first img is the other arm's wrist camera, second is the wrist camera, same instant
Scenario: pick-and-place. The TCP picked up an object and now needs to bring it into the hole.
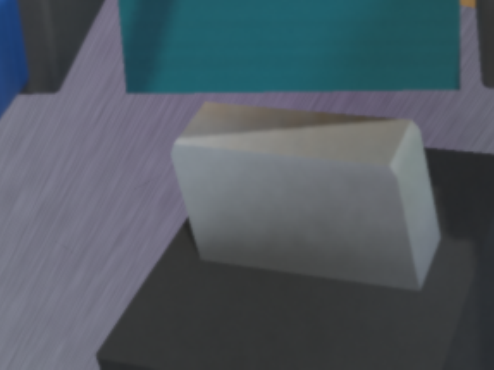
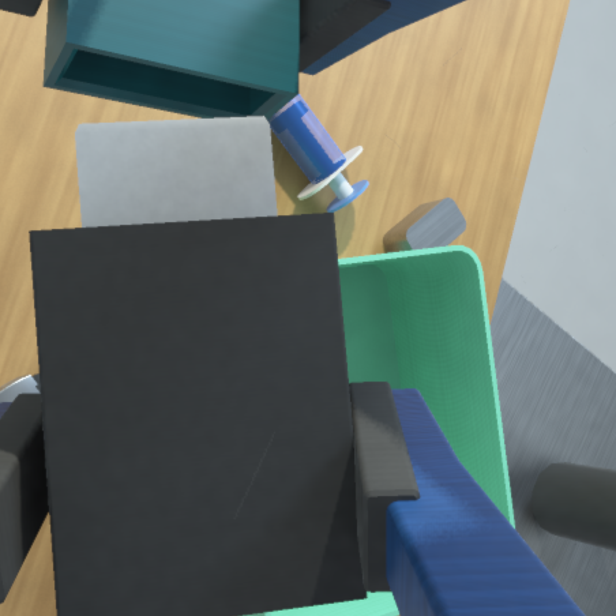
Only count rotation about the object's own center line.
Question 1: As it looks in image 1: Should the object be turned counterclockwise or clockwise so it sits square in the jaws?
Clockwise
